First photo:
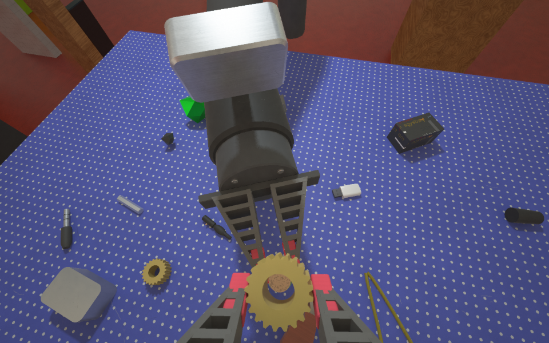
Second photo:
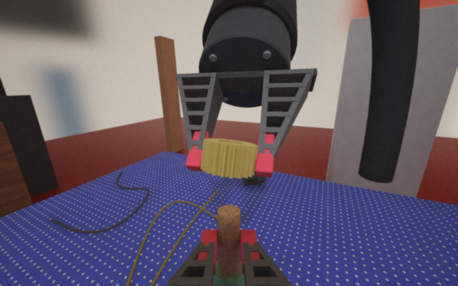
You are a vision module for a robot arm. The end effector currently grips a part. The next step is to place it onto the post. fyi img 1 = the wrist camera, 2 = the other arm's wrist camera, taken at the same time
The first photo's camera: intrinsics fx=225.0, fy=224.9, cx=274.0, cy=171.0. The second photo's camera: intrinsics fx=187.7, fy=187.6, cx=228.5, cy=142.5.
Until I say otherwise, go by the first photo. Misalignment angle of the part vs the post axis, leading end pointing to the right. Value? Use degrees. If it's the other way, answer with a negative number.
5
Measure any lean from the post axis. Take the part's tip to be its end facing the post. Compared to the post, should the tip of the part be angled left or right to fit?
Left.
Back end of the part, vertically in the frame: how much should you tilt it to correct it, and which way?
7°, up
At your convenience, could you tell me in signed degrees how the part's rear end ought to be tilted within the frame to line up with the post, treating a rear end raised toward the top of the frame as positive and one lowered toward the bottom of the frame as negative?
+7°
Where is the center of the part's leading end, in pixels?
(281, 284)
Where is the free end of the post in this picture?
(279, 279)
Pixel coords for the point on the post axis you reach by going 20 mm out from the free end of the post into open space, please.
(279, 281)
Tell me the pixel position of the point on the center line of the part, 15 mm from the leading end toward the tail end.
(278, 291)
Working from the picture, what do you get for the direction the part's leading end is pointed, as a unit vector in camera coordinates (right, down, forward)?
[0.11, 0.28, 0.95]
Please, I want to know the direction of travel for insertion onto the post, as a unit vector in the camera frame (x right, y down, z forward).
[0.02, 0.40, 0.92]
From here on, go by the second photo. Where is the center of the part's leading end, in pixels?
(227, 170)
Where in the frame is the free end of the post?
(229, 210)
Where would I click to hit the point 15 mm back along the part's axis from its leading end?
(230, 143)
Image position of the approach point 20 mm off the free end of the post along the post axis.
(229, 177)
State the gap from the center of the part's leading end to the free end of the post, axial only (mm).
24.0 mm
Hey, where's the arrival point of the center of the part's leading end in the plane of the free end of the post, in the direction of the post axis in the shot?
(227, 209)
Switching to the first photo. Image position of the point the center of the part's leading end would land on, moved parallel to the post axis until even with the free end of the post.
(281, 281)
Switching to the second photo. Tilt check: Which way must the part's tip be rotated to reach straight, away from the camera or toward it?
The tip must be rotated 6° away from the camera.
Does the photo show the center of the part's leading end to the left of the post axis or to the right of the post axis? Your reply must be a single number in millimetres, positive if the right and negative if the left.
-0.7
